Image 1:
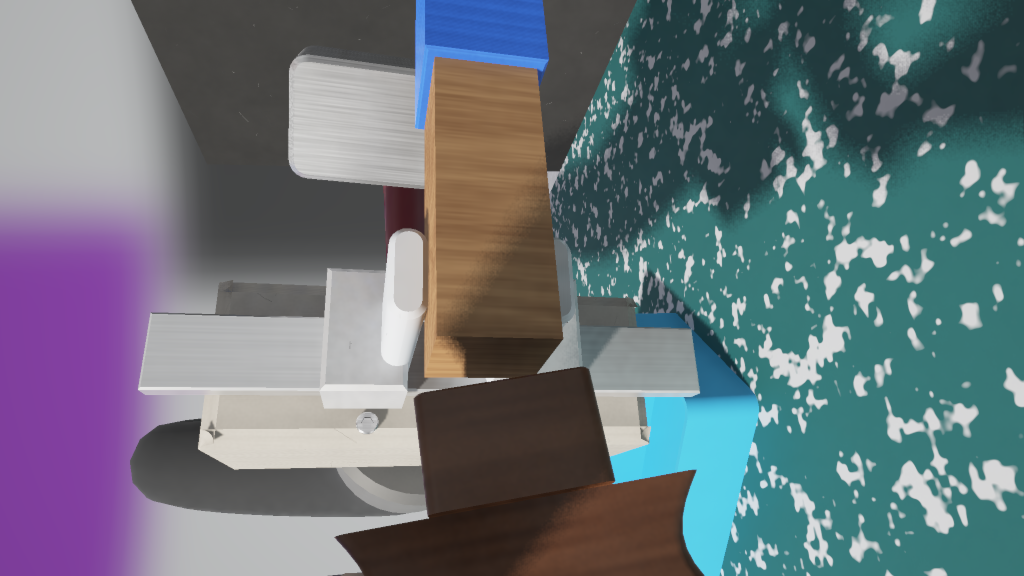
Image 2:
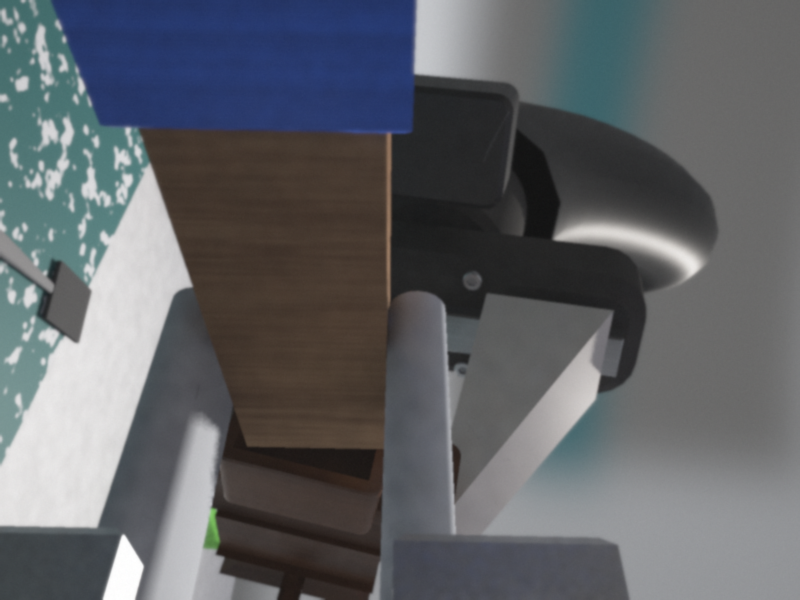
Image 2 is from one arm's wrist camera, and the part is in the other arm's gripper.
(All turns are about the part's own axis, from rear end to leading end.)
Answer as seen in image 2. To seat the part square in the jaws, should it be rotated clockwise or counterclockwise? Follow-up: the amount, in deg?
2.2 degrees clockwise
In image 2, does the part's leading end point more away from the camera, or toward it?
Toward
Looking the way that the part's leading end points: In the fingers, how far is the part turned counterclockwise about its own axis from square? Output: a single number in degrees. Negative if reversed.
-2.2
